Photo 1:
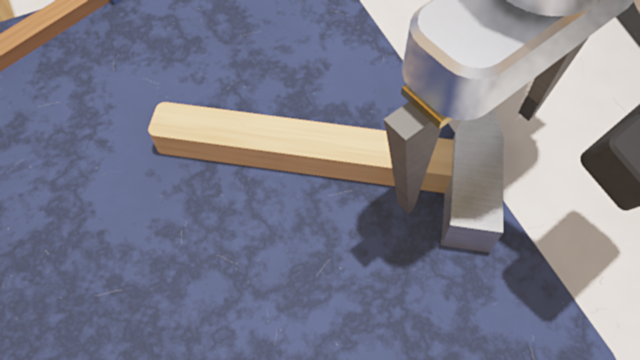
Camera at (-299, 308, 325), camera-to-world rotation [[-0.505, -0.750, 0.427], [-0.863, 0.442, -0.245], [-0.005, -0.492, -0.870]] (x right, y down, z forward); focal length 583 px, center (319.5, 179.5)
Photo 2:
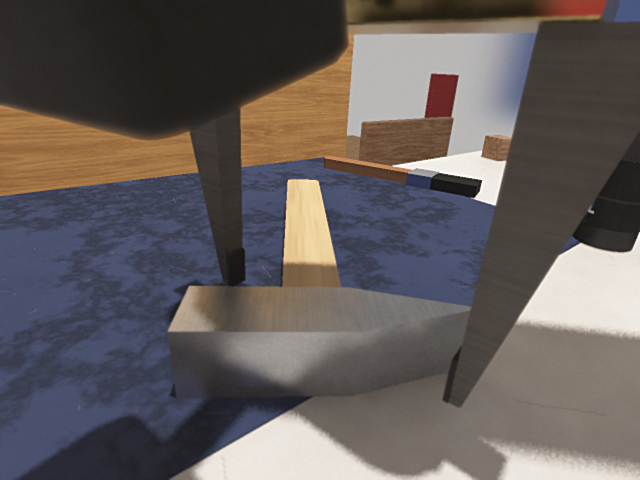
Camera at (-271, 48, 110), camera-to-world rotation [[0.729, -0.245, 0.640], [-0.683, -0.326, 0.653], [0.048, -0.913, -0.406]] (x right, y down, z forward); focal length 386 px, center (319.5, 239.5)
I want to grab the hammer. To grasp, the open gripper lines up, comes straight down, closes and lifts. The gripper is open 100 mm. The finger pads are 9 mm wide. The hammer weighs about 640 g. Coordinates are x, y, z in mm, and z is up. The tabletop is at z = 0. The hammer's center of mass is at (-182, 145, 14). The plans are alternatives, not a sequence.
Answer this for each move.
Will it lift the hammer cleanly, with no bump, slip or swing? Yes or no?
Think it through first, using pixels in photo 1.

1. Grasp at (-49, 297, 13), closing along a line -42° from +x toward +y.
Open fingertips: (115, 187) and (169, 64)
Their height above the table: 13 mm
Way in: clear.
Between the pads: nothing. They close 4 mm to the side of it.
Answer: No

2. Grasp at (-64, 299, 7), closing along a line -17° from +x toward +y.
Open fingertips: (145, 85) and (159, 211)
Their height above the table: 7 mm
Way in: clear.
The fingers overlap it by 15 mm from their tips.
They meet a corner or a slope.
That's too steep for friction to hold.
Answer: No
